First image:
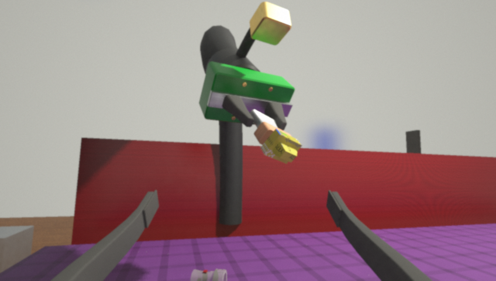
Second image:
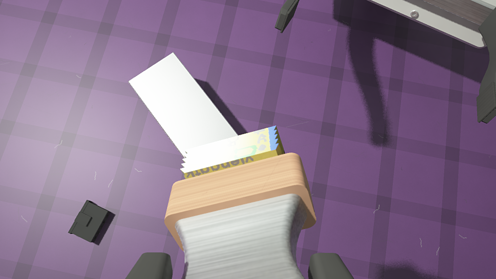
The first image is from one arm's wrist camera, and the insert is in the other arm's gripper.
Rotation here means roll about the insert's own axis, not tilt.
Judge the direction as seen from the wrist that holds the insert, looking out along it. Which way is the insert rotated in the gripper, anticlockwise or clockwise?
anticlockwise
